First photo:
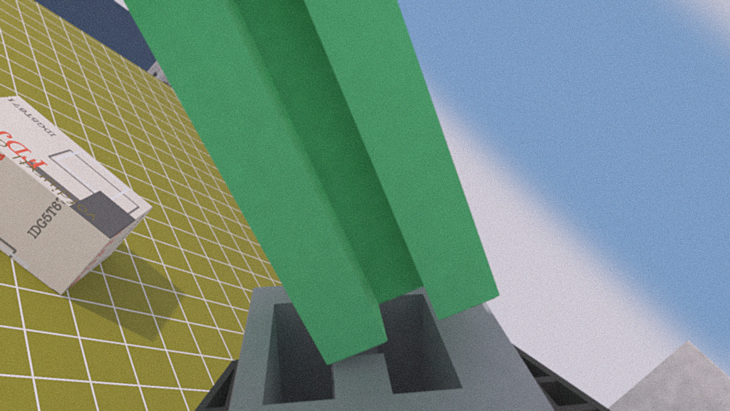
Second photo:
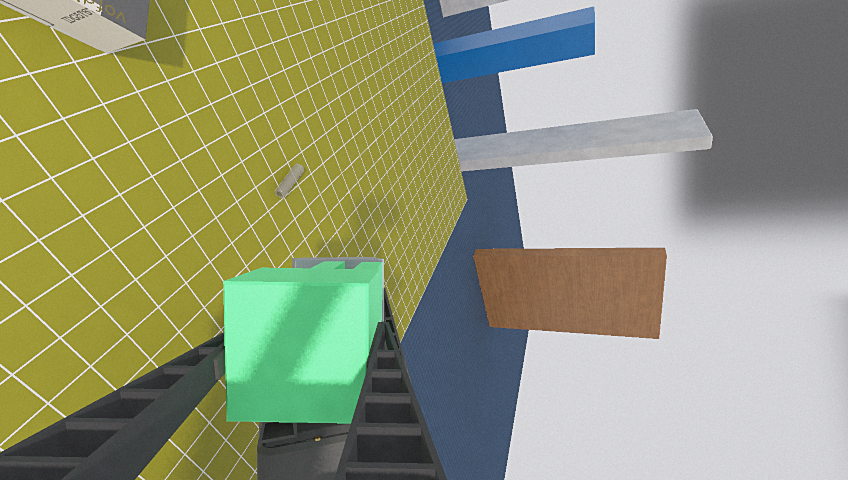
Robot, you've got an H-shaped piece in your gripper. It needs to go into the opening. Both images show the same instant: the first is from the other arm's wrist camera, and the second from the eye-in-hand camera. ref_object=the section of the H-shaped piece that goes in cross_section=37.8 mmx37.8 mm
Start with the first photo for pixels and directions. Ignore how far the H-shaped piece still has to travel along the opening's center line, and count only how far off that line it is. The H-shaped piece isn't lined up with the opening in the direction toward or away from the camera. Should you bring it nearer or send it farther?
Nearer
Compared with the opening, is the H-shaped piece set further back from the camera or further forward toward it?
Further back
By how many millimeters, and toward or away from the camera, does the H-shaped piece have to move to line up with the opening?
10.6 mm toward the camera.
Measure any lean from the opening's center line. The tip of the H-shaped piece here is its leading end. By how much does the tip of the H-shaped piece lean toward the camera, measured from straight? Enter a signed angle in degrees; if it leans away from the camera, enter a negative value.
-7.6°
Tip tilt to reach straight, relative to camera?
7.6° toward the camera.
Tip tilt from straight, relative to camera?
7.6° away from the camera.
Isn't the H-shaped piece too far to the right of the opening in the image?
Yes
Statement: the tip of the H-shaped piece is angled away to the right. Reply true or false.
true
